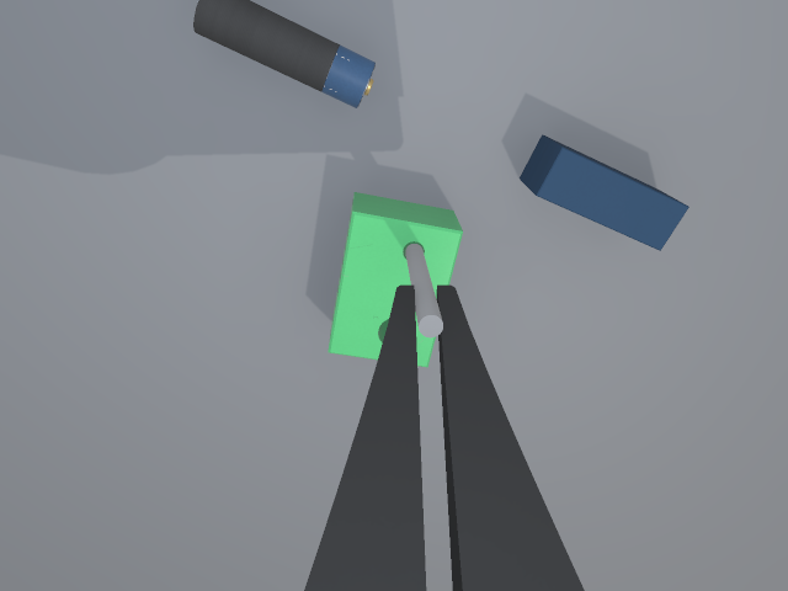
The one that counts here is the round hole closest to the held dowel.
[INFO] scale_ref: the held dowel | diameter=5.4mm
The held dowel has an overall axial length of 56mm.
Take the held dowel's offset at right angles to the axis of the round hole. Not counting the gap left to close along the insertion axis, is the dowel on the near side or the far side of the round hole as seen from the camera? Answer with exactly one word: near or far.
near
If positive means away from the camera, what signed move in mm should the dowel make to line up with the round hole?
+0.7 mm
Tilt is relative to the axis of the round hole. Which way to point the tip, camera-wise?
Toward the camera.
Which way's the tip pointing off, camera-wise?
Away from the camera.
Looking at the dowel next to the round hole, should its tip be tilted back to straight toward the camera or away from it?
Its tip should be tilted back toward the camera.
